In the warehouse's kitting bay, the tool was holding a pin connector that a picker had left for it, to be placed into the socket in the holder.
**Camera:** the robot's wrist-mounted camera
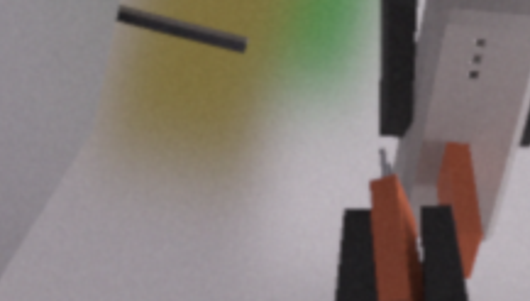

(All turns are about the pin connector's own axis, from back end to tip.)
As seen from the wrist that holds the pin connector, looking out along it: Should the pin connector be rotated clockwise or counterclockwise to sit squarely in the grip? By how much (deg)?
15° clockwise
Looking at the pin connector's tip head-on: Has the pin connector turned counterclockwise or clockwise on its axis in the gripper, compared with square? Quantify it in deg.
15° clockwise
